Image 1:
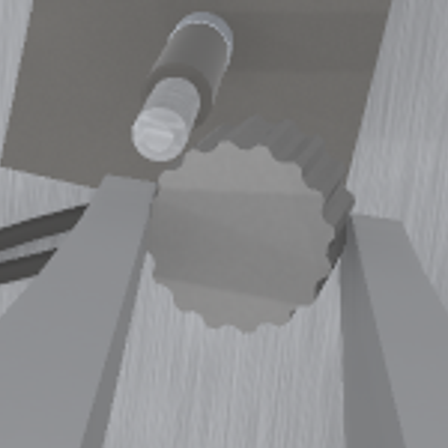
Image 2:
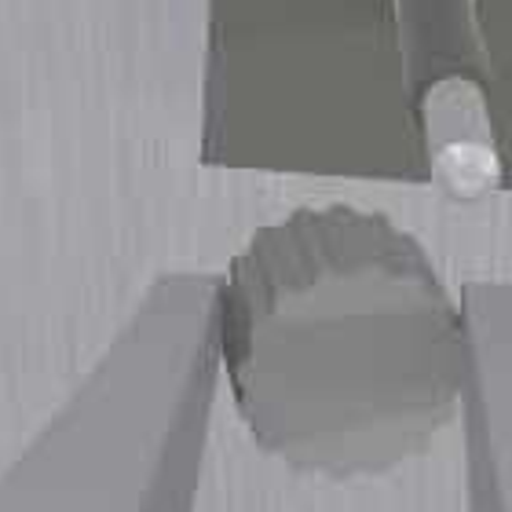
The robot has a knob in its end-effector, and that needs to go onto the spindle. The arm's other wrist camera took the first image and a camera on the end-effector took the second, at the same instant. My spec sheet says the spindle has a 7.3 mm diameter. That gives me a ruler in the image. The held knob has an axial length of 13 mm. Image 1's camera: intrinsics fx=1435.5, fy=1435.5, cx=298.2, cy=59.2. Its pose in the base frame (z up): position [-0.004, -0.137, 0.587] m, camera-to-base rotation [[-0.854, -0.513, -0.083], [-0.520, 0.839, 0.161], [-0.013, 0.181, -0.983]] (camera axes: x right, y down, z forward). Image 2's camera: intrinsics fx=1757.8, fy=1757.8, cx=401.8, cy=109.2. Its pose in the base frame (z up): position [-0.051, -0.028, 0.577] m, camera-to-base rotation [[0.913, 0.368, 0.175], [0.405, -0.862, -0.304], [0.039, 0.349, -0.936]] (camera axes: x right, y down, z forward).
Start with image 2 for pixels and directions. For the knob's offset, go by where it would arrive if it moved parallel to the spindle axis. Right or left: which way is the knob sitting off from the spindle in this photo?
left
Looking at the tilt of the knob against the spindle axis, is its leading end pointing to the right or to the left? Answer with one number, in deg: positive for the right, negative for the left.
-10
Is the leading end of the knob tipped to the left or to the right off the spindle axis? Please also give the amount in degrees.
10° left
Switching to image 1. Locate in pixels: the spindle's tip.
(158, 137)
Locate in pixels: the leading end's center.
(264, 205)
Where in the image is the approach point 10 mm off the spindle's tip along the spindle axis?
(149, 156)
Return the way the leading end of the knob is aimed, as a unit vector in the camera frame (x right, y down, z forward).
[0.19, -0.16, 0.97]
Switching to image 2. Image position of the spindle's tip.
(467, 179)
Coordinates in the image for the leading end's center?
(326, 305)
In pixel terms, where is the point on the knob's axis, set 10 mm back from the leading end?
(347, 356)
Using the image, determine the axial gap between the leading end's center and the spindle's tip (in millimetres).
27.4
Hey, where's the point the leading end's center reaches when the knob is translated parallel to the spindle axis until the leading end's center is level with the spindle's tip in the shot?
(327, 188)
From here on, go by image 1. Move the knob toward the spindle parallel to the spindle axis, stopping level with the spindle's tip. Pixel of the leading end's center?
(272, 146)
